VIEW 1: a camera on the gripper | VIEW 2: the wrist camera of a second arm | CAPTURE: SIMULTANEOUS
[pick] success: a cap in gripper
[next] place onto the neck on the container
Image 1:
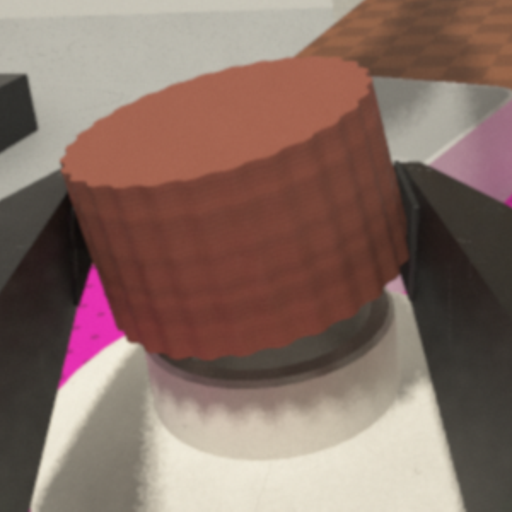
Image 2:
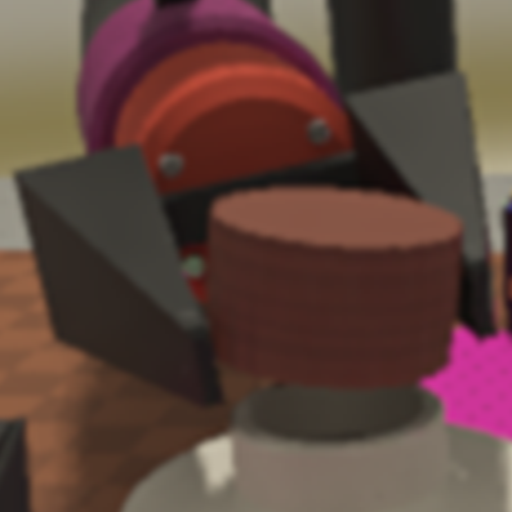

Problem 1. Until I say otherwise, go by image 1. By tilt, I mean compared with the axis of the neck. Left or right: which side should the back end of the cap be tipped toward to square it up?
Right
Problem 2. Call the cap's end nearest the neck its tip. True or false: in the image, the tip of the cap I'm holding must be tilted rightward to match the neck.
False
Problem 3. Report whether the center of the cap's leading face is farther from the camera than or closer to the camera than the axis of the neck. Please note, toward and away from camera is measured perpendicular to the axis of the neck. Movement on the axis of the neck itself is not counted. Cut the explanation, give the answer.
Closer
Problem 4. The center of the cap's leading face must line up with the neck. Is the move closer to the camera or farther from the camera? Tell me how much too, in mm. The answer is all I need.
Farther, 4.7 mm
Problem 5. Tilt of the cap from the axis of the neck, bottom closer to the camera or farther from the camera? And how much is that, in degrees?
0°
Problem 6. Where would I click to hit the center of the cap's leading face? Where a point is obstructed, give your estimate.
(260, 268)
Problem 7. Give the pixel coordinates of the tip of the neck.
(267, 310)
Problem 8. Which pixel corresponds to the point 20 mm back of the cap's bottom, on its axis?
(222, 141)
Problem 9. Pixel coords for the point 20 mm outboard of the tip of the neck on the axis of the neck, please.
(250, 187)
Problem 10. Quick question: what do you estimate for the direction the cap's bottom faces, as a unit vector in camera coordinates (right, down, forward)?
[0.26, 0.92, 0.30]
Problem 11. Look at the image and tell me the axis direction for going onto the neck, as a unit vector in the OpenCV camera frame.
[0.13, 0.95, 0.30]
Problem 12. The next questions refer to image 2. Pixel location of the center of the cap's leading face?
(327, 349)
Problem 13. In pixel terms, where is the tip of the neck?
(336, 408)
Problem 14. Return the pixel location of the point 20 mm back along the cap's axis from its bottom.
(335, 238)
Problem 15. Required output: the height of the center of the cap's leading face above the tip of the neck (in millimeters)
9.4 mm
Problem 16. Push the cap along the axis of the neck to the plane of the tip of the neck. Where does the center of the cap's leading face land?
(331, 399)
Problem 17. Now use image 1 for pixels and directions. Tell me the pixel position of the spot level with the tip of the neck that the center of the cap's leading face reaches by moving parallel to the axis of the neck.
(268, 326)
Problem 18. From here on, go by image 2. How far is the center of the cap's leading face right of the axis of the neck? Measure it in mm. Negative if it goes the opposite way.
-0.9
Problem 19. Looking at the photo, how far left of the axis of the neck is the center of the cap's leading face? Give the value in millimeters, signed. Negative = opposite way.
0.9
